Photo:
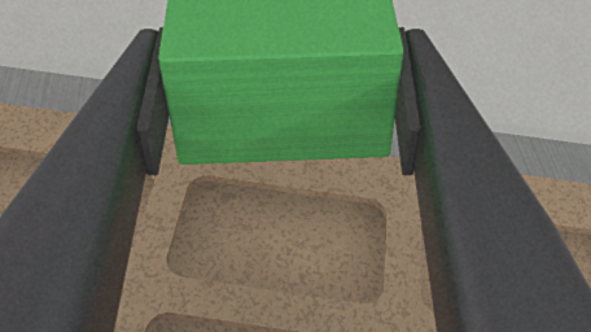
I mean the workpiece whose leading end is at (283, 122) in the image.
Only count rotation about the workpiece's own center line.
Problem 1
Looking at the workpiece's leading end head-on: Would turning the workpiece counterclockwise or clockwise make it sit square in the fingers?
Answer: Counterclockwise

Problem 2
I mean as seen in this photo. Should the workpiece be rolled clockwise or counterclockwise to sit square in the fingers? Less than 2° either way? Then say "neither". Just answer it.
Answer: Clockwise

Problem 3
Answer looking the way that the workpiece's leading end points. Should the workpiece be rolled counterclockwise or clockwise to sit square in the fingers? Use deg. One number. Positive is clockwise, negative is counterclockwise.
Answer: 2.7

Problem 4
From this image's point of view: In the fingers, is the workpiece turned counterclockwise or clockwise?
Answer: Counterclockwise

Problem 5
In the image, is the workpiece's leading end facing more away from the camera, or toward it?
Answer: Away
